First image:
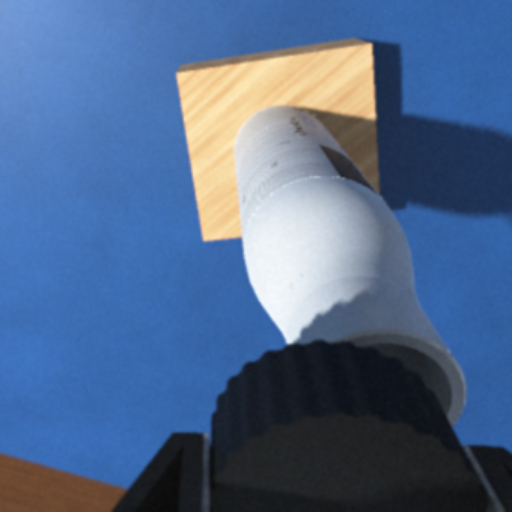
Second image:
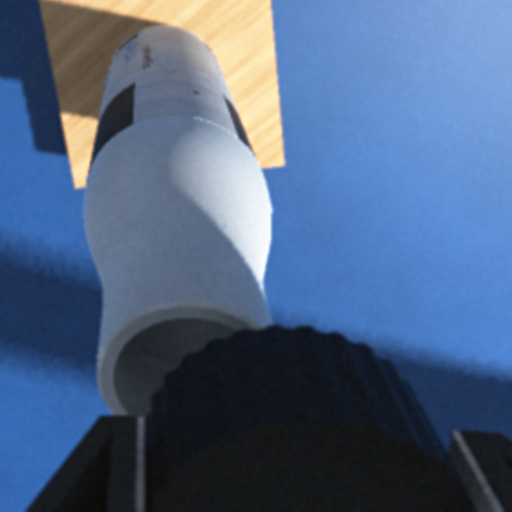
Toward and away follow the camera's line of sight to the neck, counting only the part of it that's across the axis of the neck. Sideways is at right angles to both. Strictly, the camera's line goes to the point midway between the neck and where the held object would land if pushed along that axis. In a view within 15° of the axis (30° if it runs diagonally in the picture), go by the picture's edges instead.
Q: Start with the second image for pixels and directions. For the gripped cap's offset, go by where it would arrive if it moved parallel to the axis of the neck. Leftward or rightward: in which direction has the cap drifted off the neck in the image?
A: Rightward
